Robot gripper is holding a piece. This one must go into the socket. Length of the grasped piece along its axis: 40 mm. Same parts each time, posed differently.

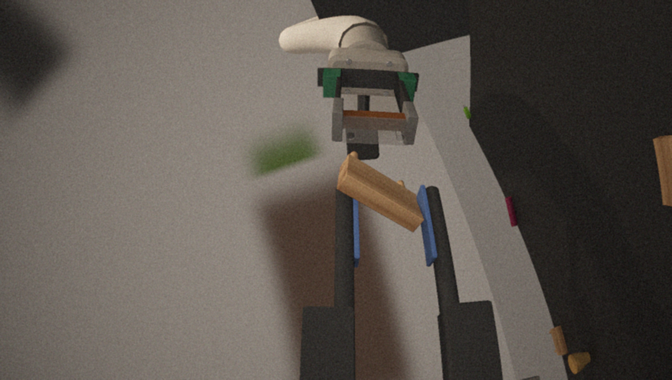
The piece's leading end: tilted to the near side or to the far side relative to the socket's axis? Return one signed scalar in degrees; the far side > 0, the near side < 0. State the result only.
15
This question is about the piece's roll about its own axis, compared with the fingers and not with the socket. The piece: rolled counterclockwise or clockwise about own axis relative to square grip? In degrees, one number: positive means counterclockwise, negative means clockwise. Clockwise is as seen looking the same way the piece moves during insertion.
-30
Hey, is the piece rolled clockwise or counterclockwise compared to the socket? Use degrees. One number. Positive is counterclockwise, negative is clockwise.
-29
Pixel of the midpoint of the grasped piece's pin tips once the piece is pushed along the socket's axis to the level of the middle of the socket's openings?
(374, 142)

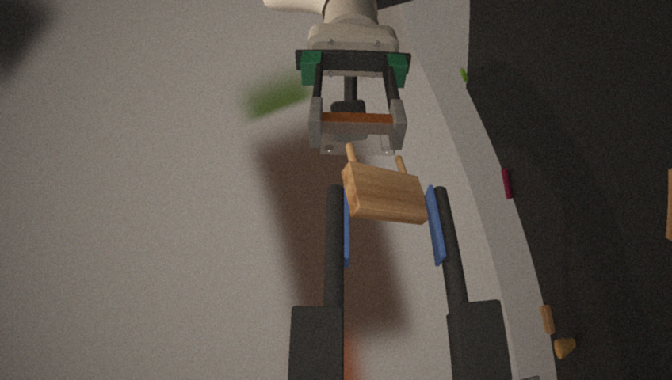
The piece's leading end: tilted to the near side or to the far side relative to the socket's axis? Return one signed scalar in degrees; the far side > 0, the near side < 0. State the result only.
-3
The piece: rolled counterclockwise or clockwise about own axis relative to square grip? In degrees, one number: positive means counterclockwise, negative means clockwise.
-26
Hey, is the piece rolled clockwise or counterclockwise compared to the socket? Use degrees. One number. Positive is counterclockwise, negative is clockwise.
-25
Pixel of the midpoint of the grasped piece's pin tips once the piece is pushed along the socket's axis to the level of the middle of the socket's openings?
(374, 145)

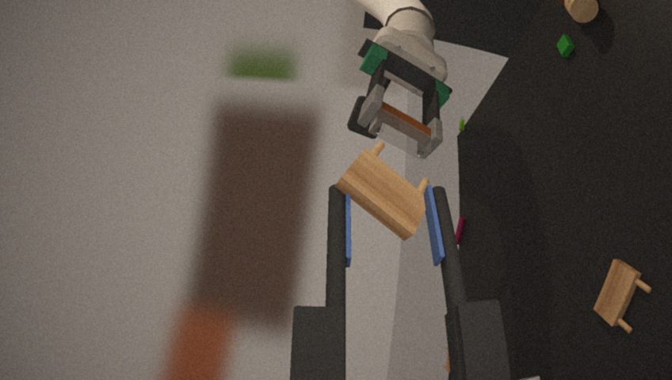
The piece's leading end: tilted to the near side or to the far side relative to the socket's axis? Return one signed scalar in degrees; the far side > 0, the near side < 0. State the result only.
9
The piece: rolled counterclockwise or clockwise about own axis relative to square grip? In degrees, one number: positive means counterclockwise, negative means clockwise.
-26
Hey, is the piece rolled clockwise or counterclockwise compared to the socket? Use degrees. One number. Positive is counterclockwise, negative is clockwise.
1
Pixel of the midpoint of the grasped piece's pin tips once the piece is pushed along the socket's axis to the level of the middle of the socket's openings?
(407, 127)

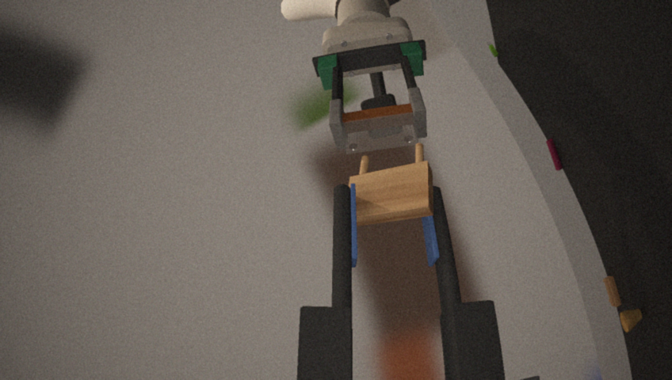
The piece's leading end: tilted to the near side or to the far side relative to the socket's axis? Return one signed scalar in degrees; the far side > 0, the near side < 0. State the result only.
-1
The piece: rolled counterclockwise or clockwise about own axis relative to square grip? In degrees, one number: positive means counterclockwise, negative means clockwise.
30
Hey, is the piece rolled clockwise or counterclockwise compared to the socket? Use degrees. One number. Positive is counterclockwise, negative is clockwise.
16
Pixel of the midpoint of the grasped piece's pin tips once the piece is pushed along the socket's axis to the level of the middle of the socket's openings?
(390, 141)

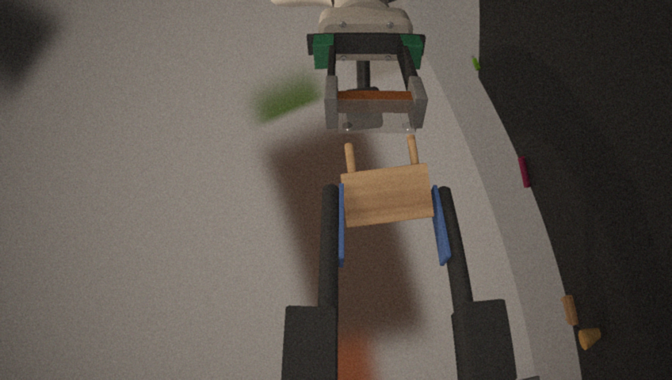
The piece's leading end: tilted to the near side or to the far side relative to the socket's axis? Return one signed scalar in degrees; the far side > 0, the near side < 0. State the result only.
-33
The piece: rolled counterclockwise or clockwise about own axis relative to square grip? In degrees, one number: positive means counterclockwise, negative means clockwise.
10
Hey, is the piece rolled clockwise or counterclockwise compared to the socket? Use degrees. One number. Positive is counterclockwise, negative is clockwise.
10
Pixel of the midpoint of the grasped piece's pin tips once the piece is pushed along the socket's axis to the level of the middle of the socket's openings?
(377, 125)

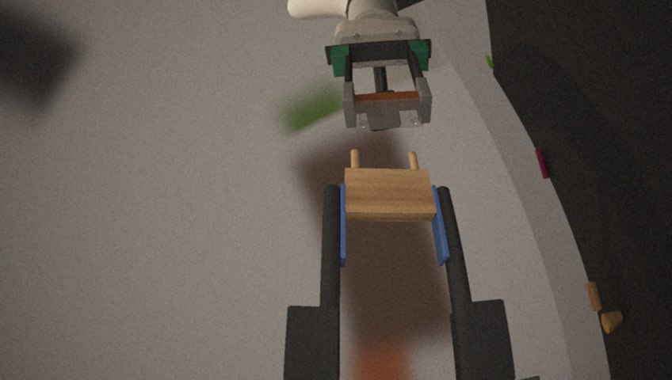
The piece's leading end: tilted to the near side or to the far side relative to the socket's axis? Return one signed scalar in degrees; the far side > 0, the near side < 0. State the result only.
-2
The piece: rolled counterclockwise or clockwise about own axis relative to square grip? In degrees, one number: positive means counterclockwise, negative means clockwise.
0
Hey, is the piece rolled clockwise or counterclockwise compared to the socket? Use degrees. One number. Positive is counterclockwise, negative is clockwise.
-9
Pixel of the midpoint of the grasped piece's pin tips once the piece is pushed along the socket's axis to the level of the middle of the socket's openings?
(380, 120)

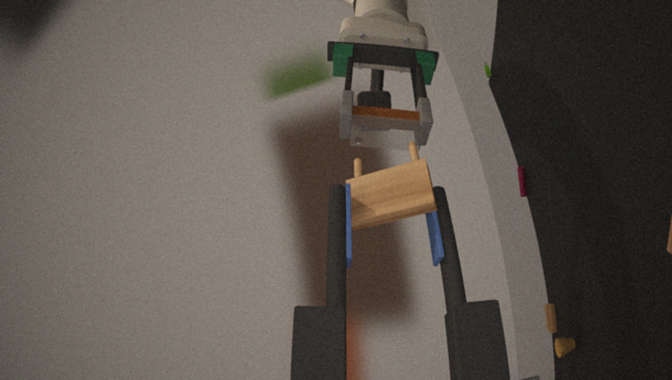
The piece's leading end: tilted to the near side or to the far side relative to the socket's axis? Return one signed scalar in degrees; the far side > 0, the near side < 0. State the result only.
3
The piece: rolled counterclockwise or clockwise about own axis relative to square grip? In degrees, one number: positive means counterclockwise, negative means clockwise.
26
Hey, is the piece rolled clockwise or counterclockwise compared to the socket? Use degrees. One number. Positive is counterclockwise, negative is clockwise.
26
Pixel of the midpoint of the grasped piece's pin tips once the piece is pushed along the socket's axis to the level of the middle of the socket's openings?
(384, 134)

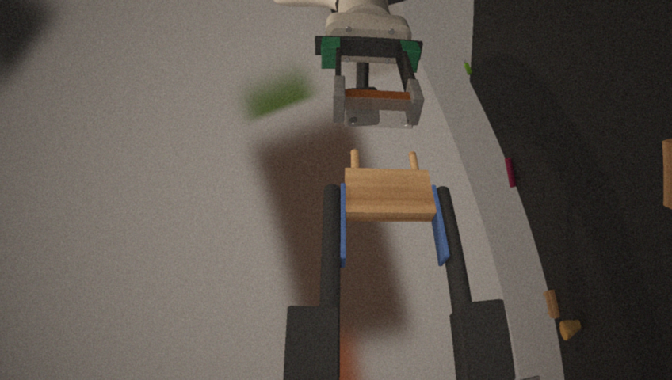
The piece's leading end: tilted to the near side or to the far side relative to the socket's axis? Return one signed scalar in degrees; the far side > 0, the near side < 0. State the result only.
0
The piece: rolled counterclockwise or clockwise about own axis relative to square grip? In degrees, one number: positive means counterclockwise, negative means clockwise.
0
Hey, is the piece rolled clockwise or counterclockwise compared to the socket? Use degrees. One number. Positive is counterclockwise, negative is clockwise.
0
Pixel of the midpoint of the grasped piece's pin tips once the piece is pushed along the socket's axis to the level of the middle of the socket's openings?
(379, 121)
